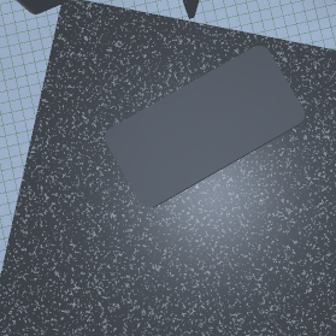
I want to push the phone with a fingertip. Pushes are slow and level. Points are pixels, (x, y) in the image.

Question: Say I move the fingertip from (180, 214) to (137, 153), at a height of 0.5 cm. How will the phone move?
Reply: It slides, and turns clockwise by about 30° (seen from above).

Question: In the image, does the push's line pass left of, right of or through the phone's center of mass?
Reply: Left of it
